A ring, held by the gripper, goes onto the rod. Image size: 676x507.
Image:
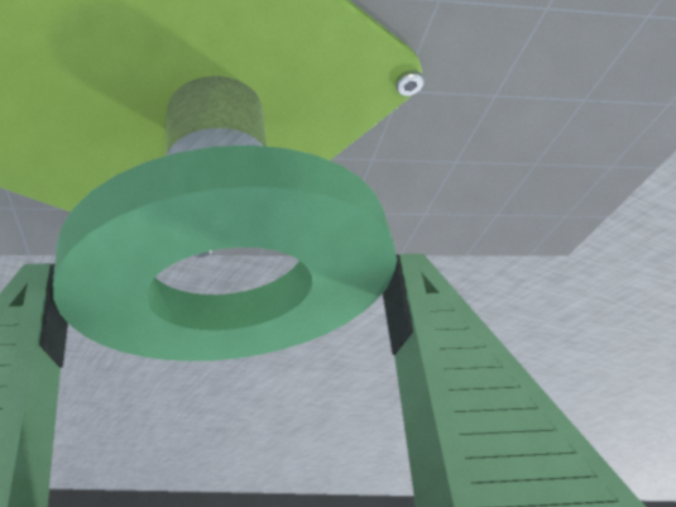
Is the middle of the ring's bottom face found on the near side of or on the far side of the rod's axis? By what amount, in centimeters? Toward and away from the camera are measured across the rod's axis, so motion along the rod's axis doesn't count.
0.84 cm to the near side
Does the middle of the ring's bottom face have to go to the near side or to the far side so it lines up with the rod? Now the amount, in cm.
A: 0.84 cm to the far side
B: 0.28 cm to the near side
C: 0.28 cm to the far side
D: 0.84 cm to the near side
A
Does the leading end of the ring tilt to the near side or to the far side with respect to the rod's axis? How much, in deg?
0°
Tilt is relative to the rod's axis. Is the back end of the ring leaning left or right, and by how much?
Right, 3°
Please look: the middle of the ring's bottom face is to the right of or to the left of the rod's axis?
Right
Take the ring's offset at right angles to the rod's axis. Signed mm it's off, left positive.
-0.8 mm
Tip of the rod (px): (217, 164)
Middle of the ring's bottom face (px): (226, 255)
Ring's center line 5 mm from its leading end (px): (228, 278)
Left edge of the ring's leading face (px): (62, 271)
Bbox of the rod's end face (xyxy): [165, 128, 268, 196]
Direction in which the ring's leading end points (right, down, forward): [-0.13, -0.81, 0.57]
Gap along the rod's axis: 3.01 cm
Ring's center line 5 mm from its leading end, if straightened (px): (227, 278)
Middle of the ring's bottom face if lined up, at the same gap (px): (223, 278)
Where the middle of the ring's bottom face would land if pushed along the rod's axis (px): (219, 138)
